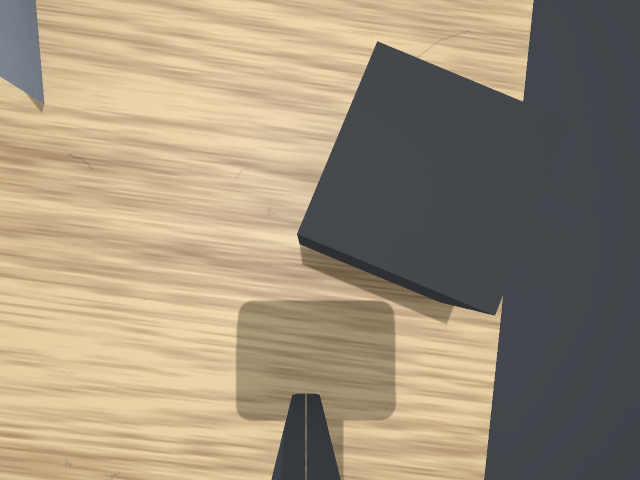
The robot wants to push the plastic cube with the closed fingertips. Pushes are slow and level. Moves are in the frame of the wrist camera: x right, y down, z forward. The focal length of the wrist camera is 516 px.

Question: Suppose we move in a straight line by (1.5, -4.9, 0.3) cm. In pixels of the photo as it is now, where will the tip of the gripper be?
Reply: (362, 217)

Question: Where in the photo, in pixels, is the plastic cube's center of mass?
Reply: (413, 192)

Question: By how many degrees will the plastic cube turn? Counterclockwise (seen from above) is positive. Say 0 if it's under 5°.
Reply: -13

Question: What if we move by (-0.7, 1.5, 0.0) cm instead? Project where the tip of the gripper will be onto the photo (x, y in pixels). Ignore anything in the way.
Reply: (280, 456)
